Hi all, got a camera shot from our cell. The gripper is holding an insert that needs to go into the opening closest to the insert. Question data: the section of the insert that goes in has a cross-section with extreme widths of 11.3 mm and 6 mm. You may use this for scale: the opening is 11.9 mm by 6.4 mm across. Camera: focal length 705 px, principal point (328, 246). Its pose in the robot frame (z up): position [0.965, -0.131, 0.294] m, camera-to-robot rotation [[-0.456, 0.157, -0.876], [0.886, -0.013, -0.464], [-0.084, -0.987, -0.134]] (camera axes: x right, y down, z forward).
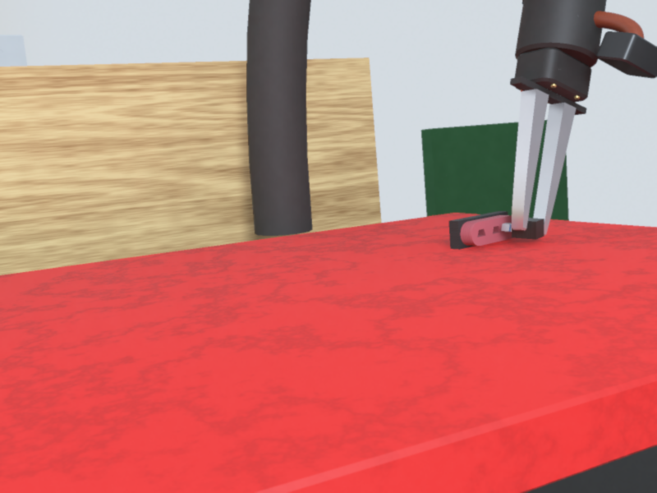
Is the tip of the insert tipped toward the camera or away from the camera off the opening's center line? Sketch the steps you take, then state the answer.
If it were straight, the insert would be seen about 53° from end-on
It's seen about 65° from end-on
Its back end leans 65 - 53 = 12° away from the camera, so its tip points toward the camera
Final answer: toward
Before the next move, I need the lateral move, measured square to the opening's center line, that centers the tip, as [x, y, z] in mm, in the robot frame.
[3.4, -1.5, -2.5]
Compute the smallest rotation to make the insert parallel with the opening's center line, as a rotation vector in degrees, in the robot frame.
[3, -1, -11]
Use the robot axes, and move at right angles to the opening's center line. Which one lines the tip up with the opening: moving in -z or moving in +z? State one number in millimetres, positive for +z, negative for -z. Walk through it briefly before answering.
Move down in the image ≈ 3.1 mm, along [0.14, -0.06, -0.99]
Move away from the camera ≈ -3.3 mm, along [-0.90, 0.40, -0.16]
z: 3.1 × -0.99 + -3.3 × -0.16 = -2.5 mm
Final answer: -2.5
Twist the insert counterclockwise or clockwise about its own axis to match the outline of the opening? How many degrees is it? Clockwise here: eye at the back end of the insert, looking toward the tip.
Hard to tell from this view: somewhere between 12° clockwise and 19° counterclockwise. A closer look or another angle would help.
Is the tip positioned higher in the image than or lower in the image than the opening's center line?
higher
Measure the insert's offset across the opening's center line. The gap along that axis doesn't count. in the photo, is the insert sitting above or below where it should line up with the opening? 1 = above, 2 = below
1
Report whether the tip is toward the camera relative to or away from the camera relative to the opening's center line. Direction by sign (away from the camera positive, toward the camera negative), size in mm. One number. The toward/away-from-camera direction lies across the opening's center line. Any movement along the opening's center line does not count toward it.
3.3
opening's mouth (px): (496, 229)
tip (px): (503, 226)
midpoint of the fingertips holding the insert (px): (528, 232)
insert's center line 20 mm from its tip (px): (524, 228)
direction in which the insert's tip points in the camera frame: [-0.77, -0.08, 0.63]
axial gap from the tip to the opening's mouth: 5.5 mm
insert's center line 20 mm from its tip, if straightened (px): (521, 227)
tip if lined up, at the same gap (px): (501, 229)
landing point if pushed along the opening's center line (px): (498, 226)
